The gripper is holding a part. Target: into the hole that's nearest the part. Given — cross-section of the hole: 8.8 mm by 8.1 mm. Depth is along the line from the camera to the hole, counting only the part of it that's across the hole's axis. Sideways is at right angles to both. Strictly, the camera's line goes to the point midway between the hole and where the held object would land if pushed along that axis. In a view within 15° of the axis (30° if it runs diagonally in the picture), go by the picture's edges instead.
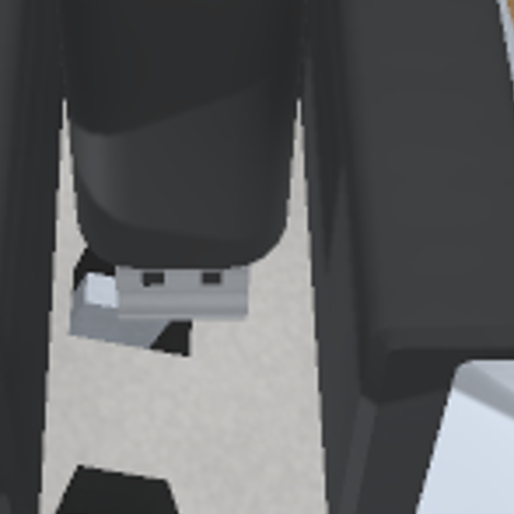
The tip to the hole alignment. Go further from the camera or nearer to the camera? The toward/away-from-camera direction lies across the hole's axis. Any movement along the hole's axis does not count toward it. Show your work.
Tip at [182, 266], hole at [133, 290]
Gap along the axis ≈ 11.1 mm
Pushed straight in, it lands at [128, 339]
Its miss has a component of 40.7 px nearer to the camera
Scale that way ≈ 13.01 px/mm
Offset = 40.7 / 13.01 = 3.1 mm
Answer: further
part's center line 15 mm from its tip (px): [181, 140]
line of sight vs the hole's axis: 31 deg
